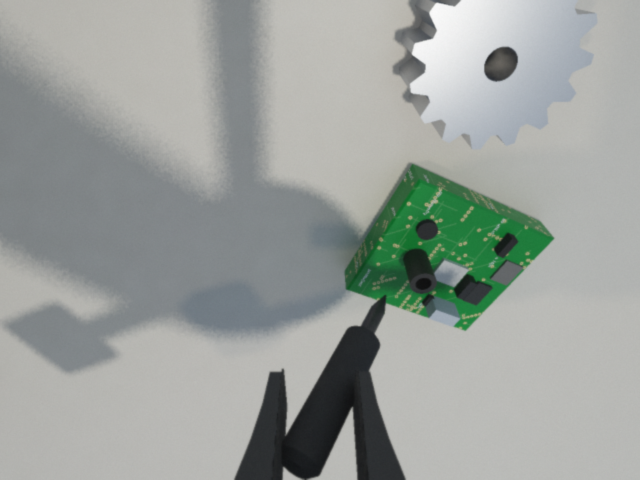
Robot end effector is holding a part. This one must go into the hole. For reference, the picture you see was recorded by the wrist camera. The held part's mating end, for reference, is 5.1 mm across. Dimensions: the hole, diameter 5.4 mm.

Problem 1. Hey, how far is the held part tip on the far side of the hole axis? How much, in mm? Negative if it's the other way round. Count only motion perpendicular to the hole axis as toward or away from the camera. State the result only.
0.3

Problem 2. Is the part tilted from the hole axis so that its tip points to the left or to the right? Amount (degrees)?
26° right

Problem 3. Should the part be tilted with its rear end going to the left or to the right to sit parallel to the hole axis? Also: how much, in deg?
26° right
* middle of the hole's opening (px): x=423, y=283
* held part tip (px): x=385, y=295
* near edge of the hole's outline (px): x=422, y=278
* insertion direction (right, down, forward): [0.00, -0.58, 0.82]
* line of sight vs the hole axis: 43°
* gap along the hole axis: 1.3 mm
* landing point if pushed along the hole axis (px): x=385, y=293
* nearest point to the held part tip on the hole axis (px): x=424, y=286
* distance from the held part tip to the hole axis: 13.2 mm
